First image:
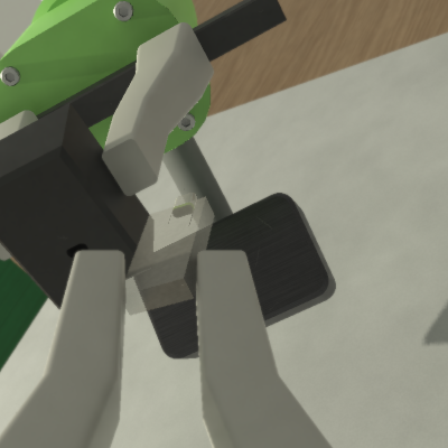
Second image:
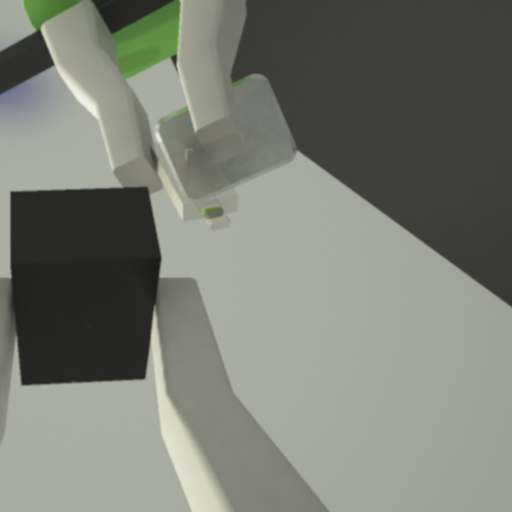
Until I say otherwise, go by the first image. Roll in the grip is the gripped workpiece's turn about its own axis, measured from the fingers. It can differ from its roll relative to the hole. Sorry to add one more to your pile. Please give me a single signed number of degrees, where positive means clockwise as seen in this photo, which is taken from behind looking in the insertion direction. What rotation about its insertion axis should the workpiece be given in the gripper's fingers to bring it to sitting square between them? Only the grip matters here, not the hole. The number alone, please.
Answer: 24.9

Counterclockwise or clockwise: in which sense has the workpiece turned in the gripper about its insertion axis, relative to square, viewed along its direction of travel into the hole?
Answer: Counterclockwise

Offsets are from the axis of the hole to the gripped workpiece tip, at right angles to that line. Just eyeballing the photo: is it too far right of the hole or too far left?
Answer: It's too far right.

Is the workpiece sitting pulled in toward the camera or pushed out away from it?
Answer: Pulled in toward the camera, 14.6 mm.

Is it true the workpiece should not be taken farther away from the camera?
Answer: No

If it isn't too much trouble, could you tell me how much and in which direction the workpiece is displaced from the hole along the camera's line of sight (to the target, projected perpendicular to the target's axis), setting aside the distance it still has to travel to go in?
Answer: 14.6 mm toward the camera

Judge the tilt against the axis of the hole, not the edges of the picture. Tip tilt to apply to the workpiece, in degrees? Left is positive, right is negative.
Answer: +10.7°

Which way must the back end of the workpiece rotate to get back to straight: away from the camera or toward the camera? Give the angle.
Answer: Away from the camera, 3.6°
